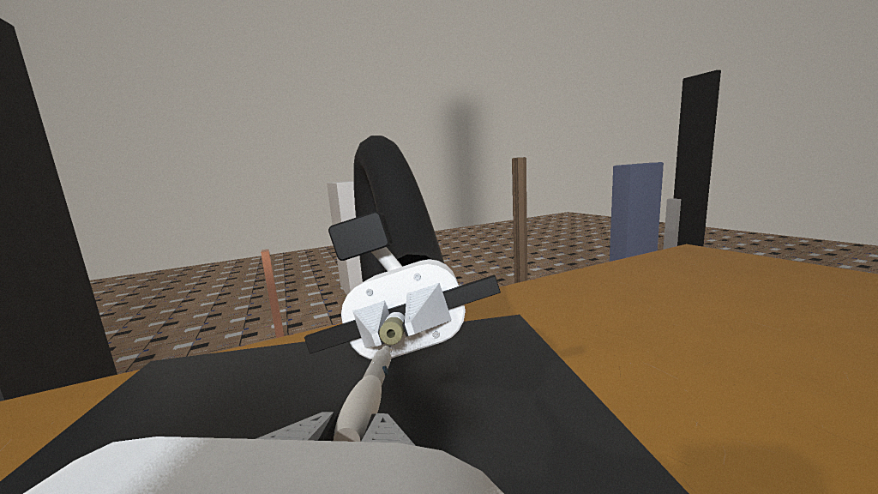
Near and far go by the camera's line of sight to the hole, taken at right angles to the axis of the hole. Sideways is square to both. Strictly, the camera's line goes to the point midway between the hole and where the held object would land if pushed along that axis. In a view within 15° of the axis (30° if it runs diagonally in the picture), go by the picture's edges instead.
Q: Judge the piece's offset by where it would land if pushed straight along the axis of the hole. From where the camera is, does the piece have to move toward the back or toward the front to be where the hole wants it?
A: front
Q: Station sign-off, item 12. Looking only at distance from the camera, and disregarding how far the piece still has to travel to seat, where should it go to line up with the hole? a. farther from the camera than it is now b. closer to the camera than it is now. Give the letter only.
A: b
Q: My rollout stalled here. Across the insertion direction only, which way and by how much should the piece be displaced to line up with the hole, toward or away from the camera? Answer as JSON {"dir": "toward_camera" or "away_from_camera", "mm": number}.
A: {"dir": "toward_camera", "mm": 3}
